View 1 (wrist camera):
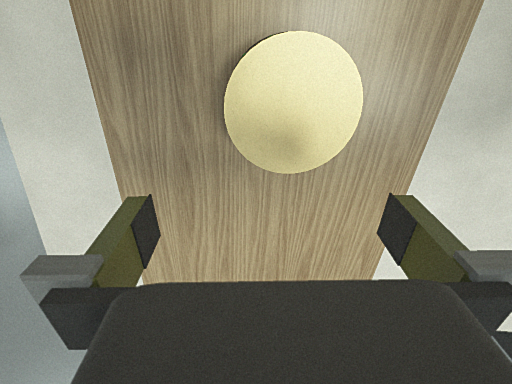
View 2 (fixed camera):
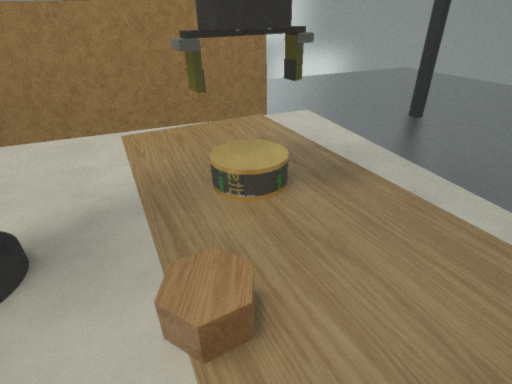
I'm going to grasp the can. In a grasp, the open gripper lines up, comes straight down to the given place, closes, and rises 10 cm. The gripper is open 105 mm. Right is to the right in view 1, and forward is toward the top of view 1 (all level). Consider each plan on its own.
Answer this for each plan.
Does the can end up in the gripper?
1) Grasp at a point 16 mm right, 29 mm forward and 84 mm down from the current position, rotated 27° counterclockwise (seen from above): Yes
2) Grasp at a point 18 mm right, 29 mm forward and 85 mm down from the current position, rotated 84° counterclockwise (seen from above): Yes
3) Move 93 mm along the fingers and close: No
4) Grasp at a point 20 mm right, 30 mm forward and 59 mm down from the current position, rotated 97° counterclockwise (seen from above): No
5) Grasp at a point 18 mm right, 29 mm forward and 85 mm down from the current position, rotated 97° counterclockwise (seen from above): Yes
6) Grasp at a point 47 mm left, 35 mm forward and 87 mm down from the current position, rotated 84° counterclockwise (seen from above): No
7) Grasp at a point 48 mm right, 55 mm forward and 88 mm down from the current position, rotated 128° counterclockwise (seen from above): No
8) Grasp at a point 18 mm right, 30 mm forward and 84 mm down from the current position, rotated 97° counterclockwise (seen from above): Yes
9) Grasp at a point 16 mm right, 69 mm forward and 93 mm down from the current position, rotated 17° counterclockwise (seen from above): No
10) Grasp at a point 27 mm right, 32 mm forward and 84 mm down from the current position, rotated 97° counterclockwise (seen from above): Yes
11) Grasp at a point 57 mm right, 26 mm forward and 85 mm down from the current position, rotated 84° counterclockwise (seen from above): No
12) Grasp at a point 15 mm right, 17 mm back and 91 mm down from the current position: No
